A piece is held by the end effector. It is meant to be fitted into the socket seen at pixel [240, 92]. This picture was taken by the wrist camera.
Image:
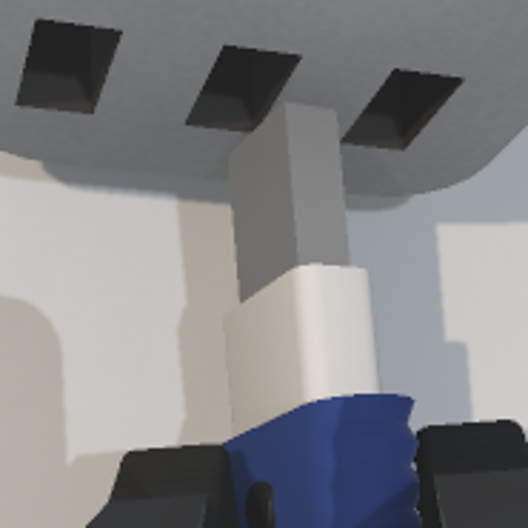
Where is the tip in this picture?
(279, 131)

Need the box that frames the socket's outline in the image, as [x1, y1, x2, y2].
[183, 44, 303, 133]

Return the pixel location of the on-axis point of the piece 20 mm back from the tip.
(300, 374)

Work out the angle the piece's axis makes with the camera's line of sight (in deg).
67 degrees

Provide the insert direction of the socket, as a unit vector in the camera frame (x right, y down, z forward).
[-0.06, -0.98, 0.18]

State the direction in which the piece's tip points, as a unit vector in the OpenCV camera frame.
[-0.09, -0.99, 0.11]

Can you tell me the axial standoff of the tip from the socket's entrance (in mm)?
1 mm

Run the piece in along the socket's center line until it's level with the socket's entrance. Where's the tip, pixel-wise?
(279, 121)

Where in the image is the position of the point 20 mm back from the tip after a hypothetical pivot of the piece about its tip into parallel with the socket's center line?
(294, 370)

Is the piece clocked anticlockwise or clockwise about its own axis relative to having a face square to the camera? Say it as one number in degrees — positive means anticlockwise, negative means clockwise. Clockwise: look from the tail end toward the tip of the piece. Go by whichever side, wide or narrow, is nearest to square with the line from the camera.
-28

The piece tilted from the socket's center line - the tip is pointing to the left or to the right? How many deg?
Left, 1 degree

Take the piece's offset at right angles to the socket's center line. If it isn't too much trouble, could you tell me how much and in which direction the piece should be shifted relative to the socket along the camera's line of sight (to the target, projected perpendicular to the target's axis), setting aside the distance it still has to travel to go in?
5 mm toward the camera

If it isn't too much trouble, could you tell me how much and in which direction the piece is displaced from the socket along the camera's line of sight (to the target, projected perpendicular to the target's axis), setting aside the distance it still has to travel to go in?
5 mm away from the camera

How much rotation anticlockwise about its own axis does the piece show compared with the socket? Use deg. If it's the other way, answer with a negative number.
-8

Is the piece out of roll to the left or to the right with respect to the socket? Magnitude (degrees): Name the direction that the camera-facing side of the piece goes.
Right, 8 degrees

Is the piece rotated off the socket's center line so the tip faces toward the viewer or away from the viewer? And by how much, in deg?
Toward, 4 degrees

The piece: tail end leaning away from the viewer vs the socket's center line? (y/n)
Yes
